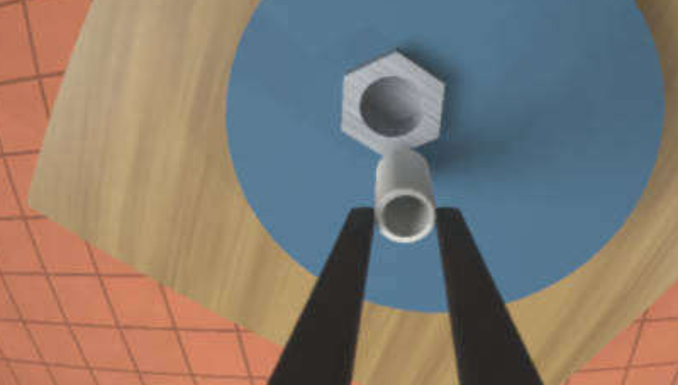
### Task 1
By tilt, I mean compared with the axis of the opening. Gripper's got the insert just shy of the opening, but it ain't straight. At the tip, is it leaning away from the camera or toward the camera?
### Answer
Away
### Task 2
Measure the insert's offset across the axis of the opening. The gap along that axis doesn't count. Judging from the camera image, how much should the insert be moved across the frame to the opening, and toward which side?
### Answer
3.0 mm toward the left
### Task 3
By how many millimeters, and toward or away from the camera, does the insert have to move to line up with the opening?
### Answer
17.5 mm toward the camera.
